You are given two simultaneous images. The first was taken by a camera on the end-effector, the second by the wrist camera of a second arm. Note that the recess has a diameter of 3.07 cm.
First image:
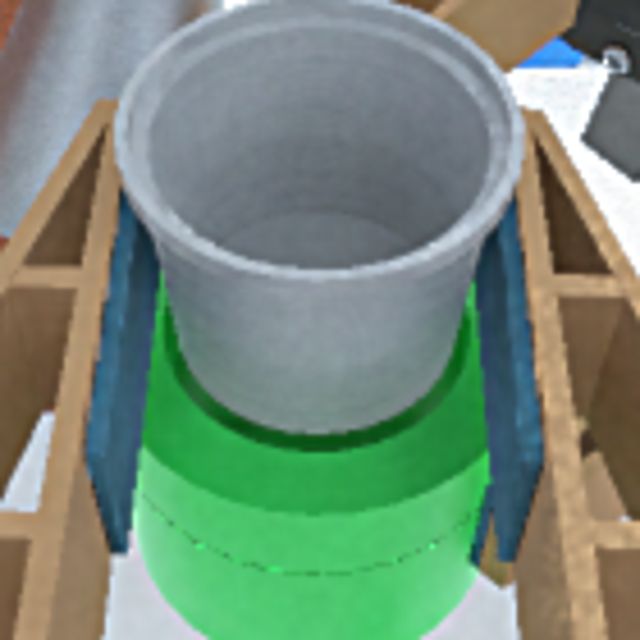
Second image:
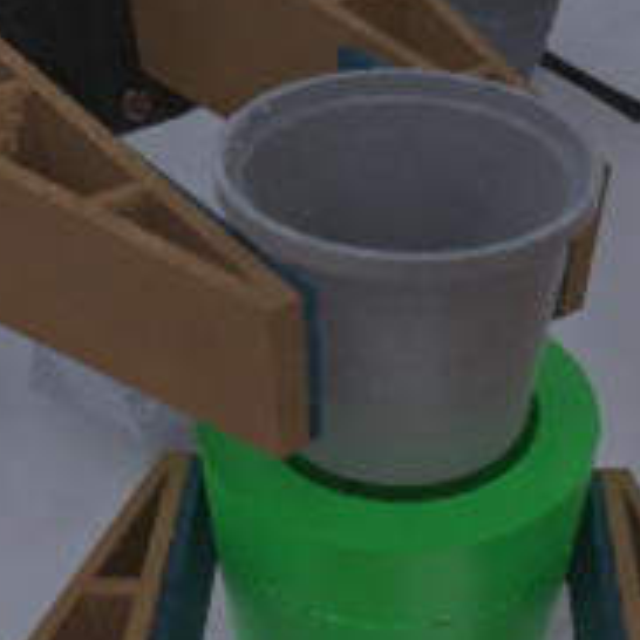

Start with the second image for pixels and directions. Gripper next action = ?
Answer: It's lined up and straight, so guide it straight in.
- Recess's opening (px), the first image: (316, 320)
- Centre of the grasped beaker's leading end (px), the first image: (316, 314)
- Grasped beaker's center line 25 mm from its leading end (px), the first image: (319, 131)
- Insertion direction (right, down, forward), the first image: [-0.01, 0.61, 0.79]
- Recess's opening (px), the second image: (398, 403)
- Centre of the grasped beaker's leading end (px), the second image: (398, 395)
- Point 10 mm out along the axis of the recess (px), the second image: (401, 323)
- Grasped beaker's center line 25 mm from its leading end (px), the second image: (407, 165)
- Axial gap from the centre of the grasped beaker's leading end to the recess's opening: 1.0 mm
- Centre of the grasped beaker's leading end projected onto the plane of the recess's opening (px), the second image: (398, 403)
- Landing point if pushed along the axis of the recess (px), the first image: (316, 320)
